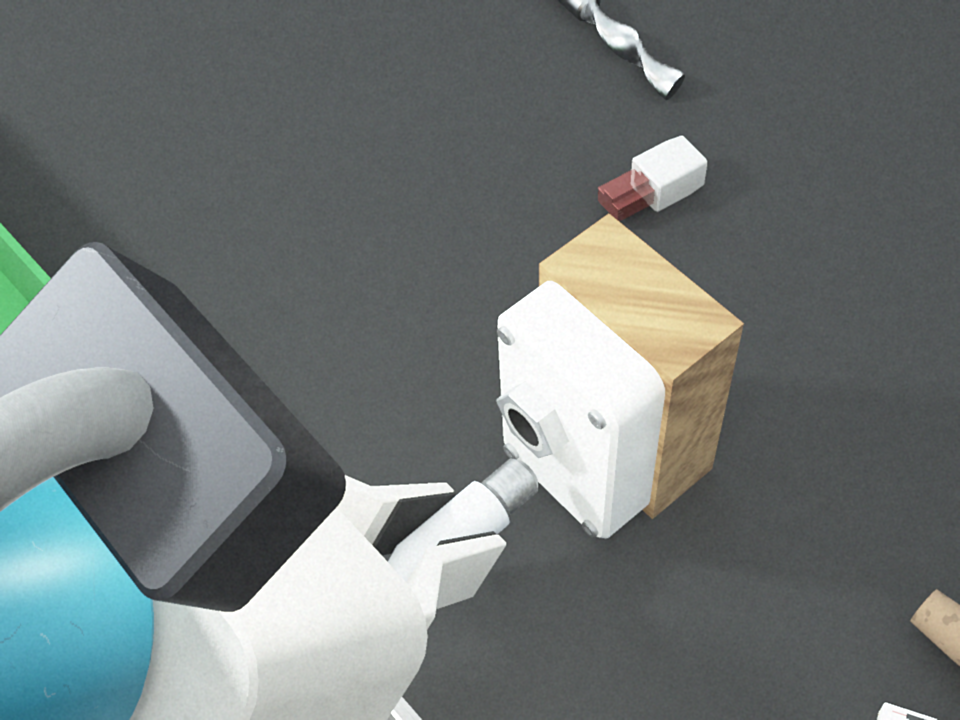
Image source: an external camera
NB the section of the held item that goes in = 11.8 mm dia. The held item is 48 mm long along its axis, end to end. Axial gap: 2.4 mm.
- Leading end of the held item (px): [527, 471]
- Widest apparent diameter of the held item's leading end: 30 px
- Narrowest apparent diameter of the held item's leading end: 10 px
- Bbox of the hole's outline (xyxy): [507, 408, 538, 446]
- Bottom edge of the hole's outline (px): [537, 445]
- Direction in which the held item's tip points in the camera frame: [0.73, -0.58, 0.35]
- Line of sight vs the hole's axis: 70.7 degrees
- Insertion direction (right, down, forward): [0.76, -0.56, 0.33]
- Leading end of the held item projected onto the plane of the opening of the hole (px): [534, 466]
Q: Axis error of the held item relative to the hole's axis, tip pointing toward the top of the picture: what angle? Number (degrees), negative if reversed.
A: 2.0
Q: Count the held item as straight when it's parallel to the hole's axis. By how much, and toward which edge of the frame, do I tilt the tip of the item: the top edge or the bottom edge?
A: 2.0° toward the bottom edge
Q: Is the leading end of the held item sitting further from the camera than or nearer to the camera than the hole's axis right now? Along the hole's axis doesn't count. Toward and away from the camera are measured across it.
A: Further
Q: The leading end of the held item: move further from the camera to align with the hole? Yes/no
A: No
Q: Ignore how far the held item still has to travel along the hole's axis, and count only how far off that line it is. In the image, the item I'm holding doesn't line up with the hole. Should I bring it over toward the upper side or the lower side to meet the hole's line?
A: upper
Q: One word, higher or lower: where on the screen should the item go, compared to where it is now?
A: higher
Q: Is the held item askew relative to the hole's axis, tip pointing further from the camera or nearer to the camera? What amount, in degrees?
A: 0.7 degrees further
